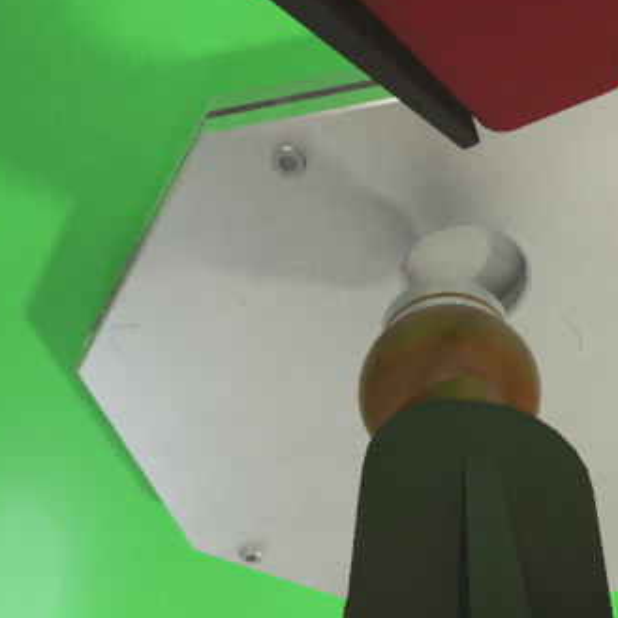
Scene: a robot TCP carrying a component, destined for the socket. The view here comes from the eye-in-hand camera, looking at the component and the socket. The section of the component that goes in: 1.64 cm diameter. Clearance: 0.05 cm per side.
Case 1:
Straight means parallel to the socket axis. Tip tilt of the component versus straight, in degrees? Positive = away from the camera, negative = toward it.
+2.7°

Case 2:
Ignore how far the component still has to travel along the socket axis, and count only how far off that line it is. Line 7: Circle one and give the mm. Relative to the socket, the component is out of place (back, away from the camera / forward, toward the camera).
Forward, toward the camera, 2 mm

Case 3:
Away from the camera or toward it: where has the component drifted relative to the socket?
Toward it

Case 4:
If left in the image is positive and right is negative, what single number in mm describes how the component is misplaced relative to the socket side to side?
+3 mm

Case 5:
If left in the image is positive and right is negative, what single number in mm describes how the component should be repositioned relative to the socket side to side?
-3 mm
